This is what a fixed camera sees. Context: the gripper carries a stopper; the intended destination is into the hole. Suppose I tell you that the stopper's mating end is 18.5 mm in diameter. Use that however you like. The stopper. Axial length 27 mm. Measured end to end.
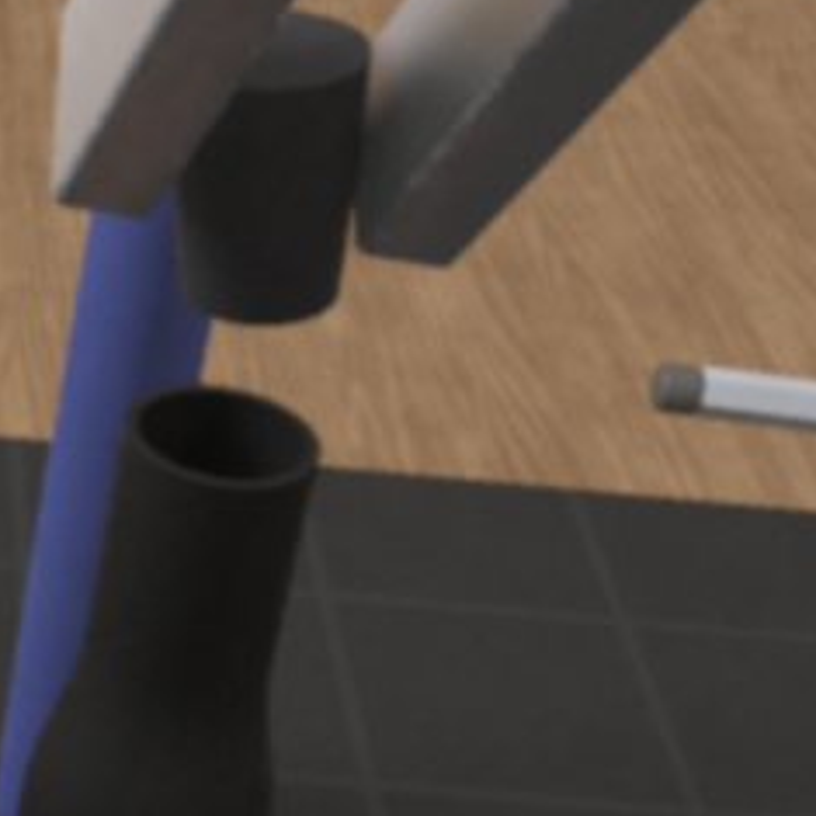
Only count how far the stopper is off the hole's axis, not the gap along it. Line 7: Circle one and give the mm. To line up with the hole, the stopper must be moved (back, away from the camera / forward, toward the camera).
Back, away from the camera, 3.8 mm
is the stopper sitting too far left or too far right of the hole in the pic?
too far right
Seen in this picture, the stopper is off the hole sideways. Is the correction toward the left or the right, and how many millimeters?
Toward the left, 0.8 mm
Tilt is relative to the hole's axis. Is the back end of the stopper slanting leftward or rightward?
It slants leftward.
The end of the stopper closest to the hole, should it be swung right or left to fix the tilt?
It should be swung left.
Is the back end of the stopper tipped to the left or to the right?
left
